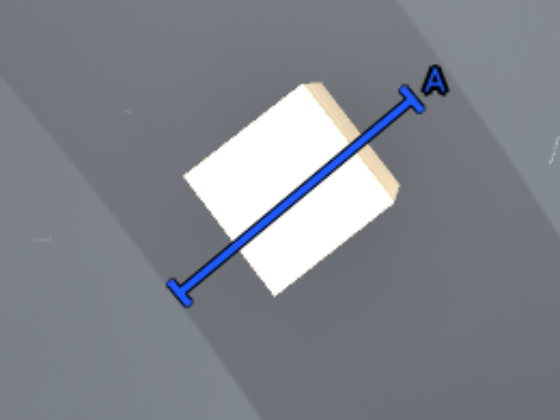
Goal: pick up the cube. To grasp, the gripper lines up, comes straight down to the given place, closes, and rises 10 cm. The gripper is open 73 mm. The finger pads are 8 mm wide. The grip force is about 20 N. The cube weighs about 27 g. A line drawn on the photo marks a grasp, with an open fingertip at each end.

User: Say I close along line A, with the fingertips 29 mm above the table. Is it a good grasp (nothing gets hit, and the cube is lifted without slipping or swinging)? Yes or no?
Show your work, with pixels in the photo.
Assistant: Open fingertips: [179, 293] and [411, 99]
Way in: clear.
The fingers overlap it by 6 mm from their tips.
Width at the pads: 35 mm
Once gripped, the pads press on it head-on.
Weight: about 27 g
Center of mass: [299, 180], 2 mm horizontally from the middle of where it's gripped
The pads can hold that.
Answer: Yes
